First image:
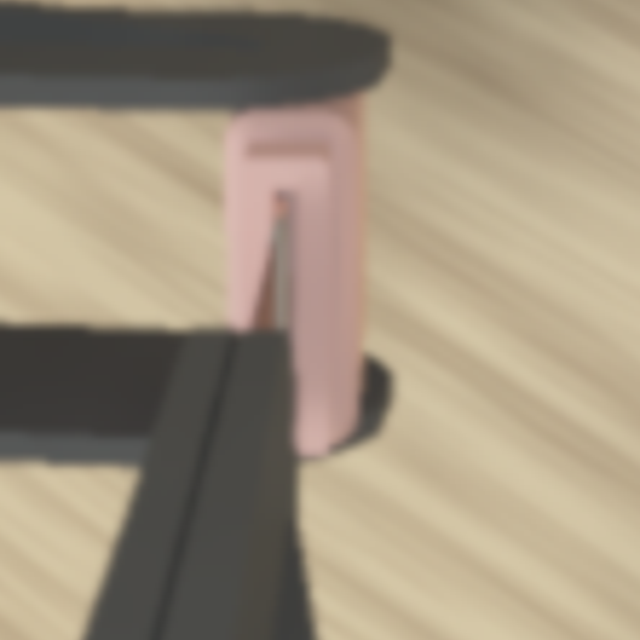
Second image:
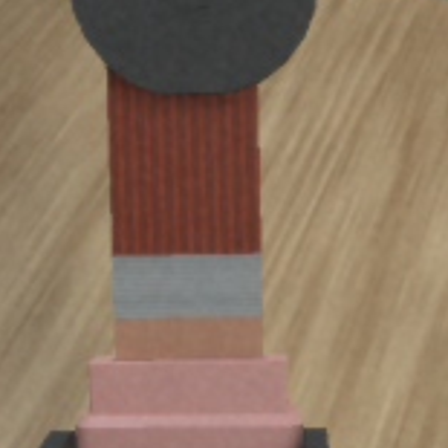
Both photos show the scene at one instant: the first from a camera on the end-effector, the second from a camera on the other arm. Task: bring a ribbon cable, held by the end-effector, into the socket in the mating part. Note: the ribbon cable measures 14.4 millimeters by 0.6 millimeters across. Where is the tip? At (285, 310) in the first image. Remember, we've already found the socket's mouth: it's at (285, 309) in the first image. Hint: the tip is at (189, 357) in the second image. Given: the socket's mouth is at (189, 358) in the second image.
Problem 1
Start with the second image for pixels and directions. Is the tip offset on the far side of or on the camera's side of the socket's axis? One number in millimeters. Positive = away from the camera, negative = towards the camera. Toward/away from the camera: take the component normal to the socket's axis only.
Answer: 0
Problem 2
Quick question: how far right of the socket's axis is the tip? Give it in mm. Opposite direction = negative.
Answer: 0
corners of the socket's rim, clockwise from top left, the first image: (275, 192), (293, 192), (295, 423), (278, 422)
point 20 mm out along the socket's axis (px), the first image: (262, 421)
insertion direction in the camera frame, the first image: [0.05, -0.37, 0.93]
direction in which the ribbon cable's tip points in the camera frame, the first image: [0.05, -0.37, 0.93]
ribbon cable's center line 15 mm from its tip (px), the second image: (185, 202)
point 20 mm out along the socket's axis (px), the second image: (183, 152)
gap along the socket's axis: 0 mm
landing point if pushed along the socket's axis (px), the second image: (189, 358)
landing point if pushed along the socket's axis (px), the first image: (285, 309)
